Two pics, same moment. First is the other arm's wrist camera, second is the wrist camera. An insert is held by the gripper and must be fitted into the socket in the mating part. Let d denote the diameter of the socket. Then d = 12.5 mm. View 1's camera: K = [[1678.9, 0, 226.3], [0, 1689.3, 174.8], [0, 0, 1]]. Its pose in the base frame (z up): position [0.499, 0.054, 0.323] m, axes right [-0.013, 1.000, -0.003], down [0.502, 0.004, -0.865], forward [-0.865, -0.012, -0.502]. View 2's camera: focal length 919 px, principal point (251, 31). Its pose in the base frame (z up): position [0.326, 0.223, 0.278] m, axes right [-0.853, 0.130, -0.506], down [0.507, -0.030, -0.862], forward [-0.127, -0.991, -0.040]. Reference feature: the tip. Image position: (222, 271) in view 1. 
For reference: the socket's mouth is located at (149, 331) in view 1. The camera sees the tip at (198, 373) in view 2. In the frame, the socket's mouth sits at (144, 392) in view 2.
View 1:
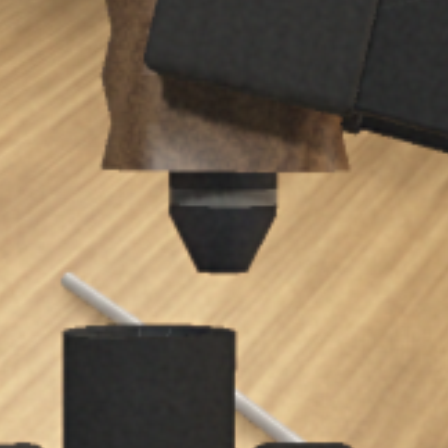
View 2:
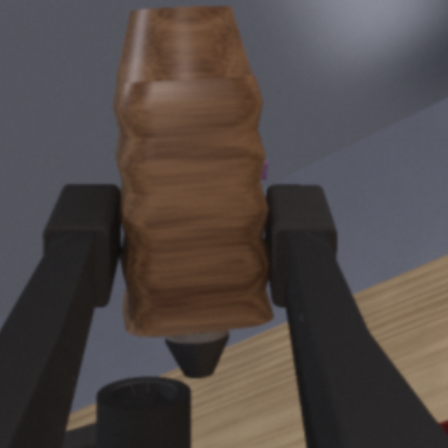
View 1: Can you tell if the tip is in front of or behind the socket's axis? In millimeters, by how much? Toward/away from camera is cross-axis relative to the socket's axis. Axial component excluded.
Behind, 9.7 mm
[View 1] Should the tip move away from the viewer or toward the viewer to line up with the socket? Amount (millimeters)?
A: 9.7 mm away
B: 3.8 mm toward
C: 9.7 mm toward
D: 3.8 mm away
C
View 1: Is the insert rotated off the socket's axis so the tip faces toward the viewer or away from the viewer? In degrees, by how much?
Away, 3 deg
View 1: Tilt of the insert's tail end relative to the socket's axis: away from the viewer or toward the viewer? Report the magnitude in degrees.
Toward, 3 deg
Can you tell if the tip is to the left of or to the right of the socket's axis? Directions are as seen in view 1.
Right
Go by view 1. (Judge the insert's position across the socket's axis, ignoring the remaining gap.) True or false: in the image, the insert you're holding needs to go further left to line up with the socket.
True
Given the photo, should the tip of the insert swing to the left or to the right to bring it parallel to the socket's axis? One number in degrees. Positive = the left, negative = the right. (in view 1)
0
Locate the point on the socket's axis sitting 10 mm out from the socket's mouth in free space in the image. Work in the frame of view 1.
(149, 234)
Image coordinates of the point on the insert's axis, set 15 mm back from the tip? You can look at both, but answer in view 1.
(223, 134)
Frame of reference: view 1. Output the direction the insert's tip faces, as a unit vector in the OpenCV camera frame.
[-0.01, 1.00, 0.04]
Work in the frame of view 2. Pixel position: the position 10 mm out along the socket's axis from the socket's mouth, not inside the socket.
(143, 340)
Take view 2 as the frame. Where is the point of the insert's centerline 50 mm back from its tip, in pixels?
(185, 104)
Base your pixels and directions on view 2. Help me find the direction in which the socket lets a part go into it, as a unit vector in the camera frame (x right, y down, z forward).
[0.01, 1.00, -0.03]
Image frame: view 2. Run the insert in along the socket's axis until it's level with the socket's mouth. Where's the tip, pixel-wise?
(199, 404)
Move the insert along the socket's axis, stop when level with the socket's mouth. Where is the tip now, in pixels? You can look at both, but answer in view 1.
(222, 323)
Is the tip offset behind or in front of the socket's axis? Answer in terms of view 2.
In front
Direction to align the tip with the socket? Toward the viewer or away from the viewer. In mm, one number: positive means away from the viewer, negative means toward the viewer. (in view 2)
7.0
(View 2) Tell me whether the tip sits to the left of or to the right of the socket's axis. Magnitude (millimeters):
Right, 10.3 mm
